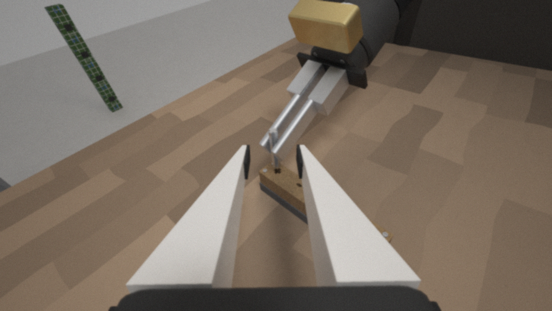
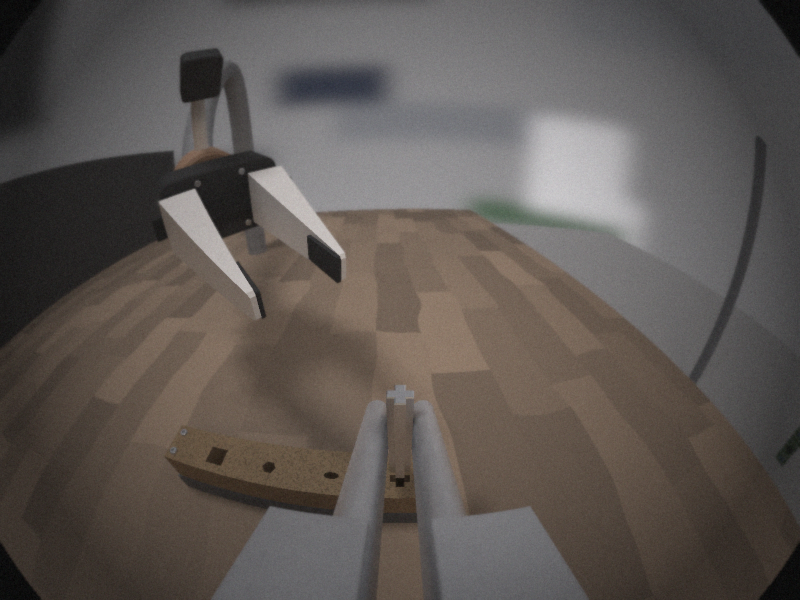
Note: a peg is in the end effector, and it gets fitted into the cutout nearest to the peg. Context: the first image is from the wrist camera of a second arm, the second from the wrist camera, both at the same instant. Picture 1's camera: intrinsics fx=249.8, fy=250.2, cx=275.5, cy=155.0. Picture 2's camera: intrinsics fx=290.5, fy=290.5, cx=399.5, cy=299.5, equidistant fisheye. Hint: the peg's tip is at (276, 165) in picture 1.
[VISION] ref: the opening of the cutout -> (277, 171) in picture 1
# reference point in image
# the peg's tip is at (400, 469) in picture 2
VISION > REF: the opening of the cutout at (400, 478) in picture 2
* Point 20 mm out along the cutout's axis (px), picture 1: (276, 158)
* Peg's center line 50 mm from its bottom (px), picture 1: (272, 130)
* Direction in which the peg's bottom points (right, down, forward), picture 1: [0.08, 0.72, 0.68]
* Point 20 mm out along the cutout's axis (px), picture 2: (400, 457)
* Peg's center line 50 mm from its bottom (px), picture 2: (400, 394)
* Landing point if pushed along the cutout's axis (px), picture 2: (400, 478)
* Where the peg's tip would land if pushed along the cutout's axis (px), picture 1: (277, 171)
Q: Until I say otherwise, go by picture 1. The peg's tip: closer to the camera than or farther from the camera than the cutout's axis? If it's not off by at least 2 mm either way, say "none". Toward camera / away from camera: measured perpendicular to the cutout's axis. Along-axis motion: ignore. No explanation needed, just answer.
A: none
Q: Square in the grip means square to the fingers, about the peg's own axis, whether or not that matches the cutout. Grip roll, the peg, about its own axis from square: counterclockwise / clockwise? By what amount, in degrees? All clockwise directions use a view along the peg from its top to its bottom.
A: 0°
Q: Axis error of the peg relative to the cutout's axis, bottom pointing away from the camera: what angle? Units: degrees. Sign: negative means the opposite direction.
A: 0
